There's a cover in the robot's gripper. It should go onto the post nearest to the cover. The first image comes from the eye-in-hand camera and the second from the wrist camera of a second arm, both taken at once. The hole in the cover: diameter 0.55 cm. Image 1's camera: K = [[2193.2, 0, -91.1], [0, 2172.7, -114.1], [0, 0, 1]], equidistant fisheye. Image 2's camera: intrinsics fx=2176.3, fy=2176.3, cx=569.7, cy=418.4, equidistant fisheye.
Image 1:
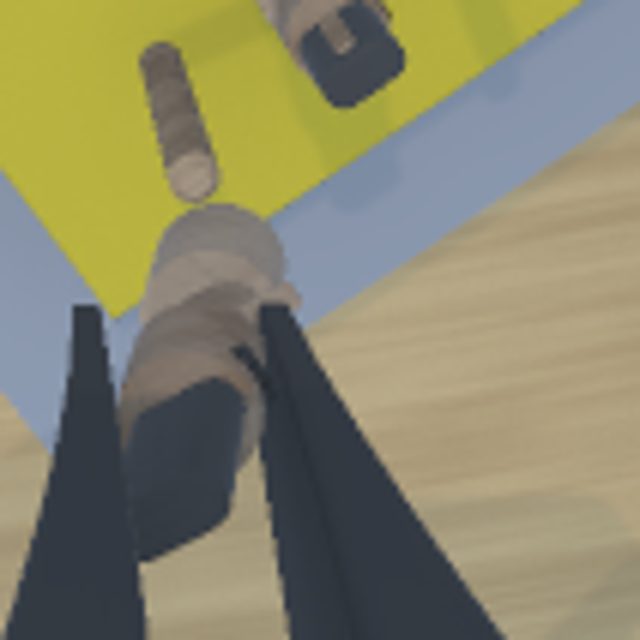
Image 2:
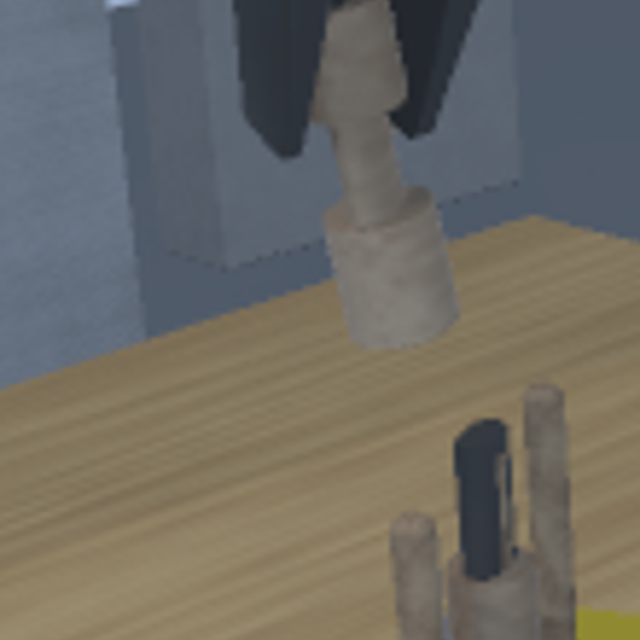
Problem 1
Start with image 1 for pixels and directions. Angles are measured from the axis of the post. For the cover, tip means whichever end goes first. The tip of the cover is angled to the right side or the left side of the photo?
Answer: It is angled to the right side.
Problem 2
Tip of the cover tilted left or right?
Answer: Right
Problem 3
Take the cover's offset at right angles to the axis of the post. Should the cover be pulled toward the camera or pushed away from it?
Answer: pulled
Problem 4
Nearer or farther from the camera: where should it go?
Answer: nearer
